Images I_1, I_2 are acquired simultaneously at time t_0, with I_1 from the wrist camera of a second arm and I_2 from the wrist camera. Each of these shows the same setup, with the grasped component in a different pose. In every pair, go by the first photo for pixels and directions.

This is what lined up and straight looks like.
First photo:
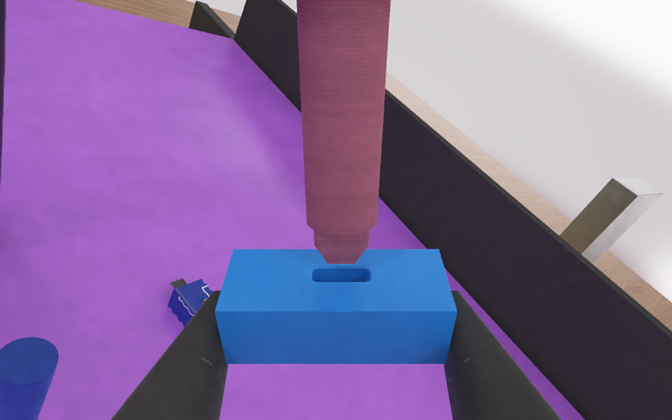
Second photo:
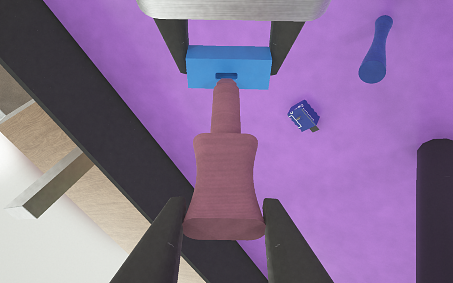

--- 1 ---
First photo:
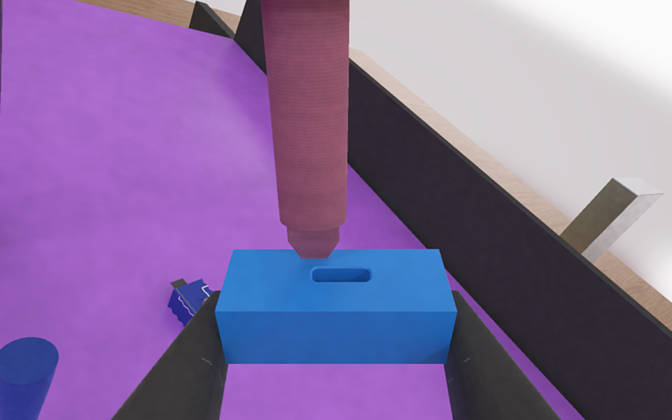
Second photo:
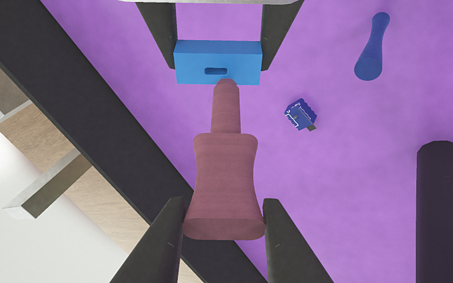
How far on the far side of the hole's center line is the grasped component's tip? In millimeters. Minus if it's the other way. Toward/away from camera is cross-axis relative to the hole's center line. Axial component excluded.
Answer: 5
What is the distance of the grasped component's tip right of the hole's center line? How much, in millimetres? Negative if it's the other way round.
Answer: -6
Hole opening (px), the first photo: (341, 273)

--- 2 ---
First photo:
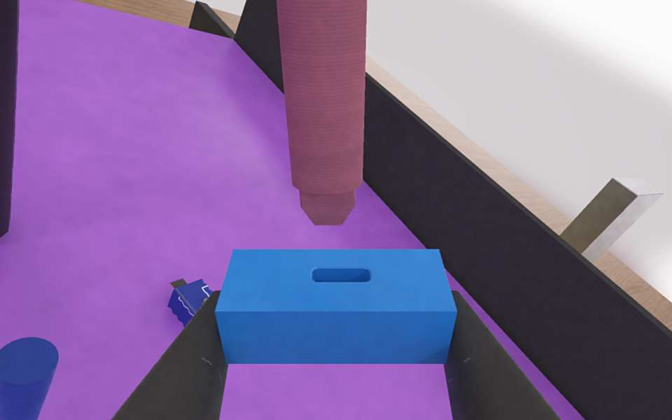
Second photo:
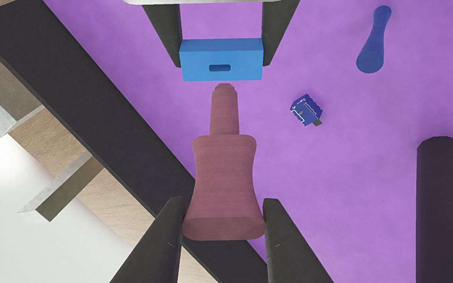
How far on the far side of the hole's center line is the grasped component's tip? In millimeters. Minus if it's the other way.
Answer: 5
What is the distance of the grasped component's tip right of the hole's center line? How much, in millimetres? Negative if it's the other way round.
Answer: -3
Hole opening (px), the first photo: (341, 273)

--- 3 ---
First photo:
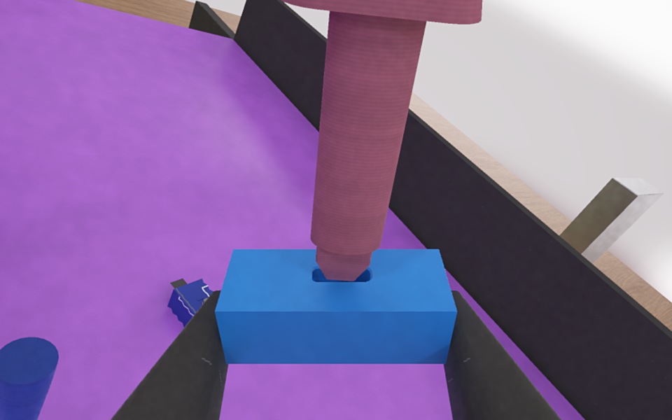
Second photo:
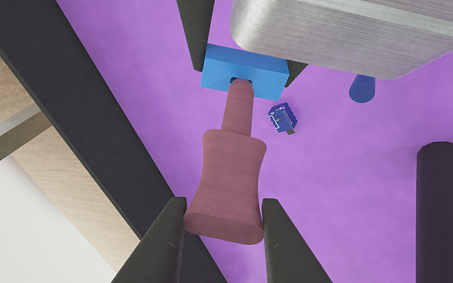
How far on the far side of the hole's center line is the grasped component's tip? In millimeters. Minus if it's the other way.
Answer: -2
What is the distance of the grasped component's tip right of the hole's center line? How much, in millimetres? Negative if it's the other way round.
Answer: 0
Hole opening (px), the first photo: (341, 273)

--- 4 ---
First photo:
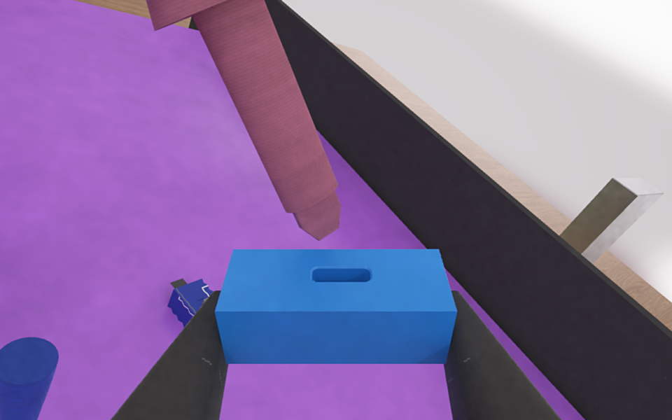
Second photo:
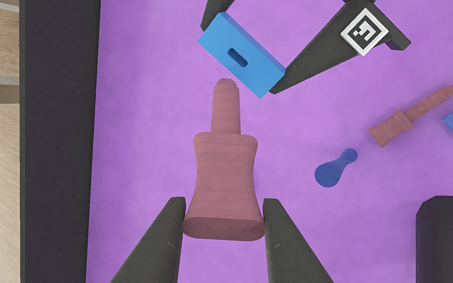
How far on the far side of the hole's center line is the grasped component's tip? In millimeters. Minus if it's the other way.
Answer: 13
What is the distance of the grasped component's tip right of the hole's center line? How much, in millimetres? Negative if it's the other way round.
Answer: -3
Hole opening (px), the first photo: (341, 273)
